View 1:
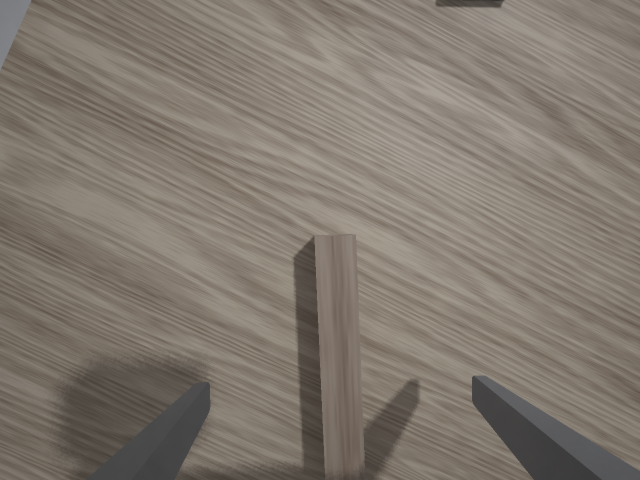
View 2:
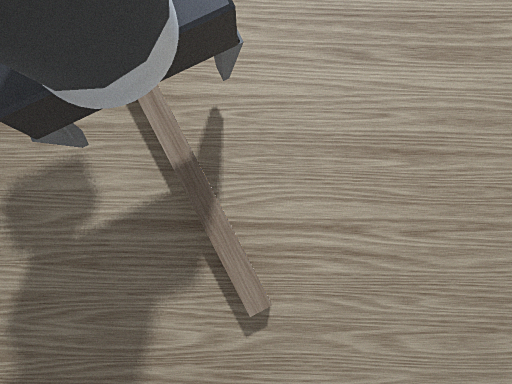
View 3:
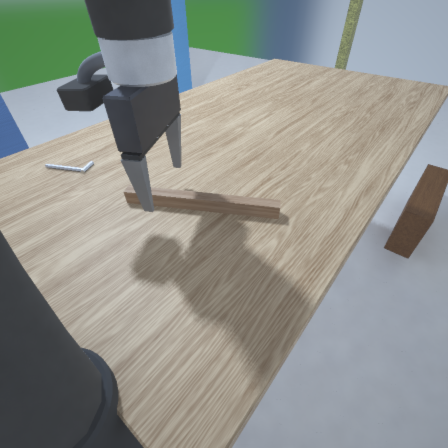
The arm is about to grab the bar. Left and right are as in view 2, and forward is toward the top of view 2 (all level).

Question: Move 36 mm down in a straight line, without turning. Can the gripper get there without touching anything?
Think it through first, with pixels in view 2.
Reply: Path of the gripper's tip: (153, 105) to (160, 116)
Height above the table: 31 mm to -5 mm
After 31 mm, a finger hits the table at (223, 78).
Answer: No.
